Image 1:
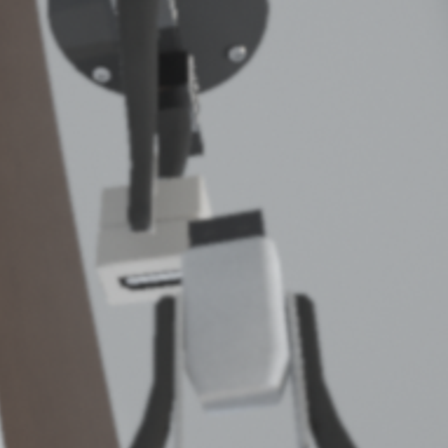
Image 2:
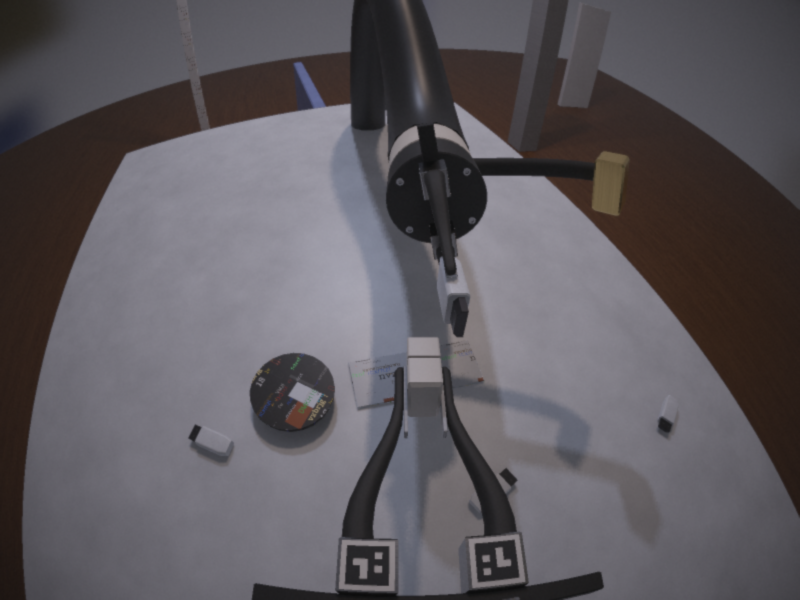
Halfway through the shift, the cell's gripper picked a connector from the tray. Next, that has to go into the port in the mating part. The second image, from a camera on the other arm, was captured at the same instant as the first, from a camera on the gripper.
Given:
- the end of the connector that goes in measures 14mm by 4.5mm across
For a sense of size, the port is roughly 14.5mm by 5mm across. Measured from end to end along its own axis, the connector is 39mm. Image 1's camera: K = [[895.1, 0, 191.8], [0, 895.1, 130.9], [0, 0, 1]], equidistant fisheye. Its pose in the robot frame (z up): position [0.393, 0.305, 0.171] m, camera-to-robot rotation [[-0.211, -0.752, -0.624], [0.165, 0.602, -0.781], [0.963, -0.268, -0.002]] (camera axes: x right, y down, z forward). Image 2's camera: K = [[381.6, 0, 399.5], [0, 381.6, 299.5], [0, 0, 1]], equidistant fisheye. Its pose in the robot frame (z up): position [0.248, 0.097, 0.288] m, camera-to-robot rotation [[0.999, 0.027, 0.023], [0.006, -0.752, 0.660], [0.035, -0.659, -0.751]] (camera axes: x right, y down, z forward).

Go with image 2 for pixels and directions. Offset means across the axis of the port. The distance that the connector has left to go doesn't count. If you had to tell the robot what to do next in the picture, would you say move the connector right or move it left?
I'd say move it left.

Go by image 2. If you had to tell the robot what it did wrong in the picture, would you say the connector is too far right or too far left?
I'd say it's too far right.

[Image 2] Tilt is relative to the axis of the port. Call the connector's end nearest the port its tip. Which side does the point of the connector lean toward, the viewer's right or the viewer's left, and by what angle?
The viewer's right, 3°

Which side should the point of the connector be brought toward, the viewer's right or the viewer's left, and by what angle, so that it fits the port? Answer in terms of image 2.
The viewer's left, 3°

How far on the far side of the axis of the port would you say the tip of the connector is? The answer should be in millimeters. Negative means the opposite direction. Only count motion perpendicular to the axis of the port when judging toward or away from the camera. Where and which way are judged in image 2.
-14

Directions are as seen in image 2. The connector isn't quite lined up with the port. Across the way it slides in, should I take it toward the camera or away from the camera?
away
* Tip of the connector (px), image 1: (226, 221)
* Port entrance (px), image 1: (154, 280)
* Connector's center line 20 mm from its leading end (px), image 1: (233, 307)
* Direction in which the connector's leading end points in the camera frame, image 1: [-0.03, -0.67, 0.74]
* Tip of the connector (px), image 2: (460, 325)
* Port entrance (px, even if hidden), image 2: (421, 355)
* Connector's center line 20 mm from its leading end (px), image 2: (452, 292)
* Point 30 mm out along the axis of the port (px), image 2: (419, 308)
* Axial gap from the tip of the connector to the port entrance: 0 mm
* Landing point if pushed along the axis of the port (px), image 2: (460, 325)
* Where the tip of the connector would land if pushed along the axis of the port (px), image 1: (226, 220)

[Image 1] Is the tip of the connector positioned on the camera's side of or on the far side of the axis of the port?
Camera's side

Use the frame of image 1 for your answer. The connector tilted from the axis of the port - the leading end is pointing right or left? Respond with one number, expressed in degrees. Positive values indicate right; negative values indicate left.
-1
